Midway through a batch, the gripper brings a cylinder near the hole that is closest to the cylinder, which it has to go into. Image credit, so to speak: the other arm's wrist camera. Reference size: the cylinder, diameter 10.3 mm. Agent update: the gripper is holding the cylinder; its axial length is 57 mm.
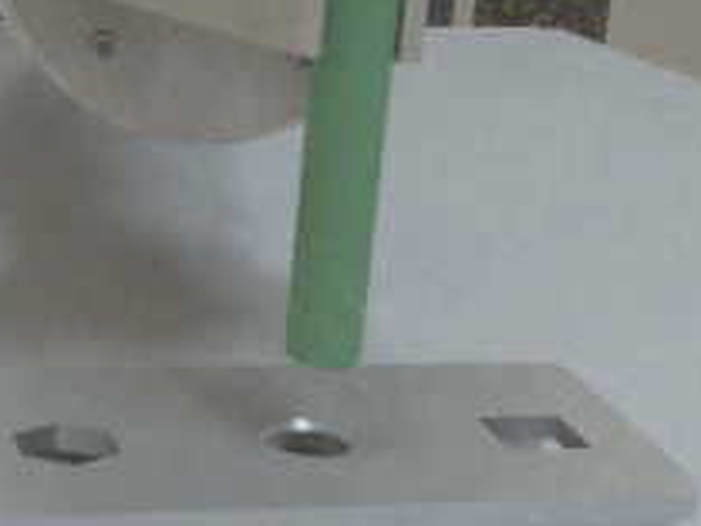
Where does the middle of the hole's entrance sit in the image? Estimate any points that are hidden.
[310, 438]
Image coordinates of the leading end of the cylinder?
[321, 360]
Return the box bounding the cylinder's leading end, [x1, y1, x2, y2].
[290, 350, 353, 370]
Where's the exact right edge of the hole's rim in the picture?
[351, 441]
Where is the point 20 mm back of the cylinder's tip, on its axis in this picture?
[336, 212]
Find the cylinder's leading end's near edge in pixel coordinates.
[321, 369]
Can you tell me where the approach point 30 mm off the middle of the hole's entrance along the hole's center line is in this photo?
[330, 223]
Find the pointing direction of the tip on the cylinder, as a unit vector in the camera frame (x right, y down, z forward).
[-0.11, 0.92, 0.37]
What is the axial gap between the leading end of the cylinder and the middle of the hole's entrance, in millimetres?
12 mm
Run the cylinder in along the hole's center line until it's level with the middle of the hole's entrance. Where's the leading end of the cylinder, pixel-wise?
[314, 442]
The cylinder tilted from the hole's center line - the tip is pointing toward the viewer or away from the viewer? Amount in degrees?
Toward, 2°
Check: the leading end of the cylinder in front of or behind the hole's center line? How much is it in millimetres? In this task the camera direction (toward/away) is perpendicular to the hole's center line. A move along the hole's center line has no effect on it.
In front, 2 mm
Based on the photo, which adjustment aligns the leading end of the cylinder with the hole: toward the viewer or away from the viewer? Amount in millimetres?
Away, 2 mm
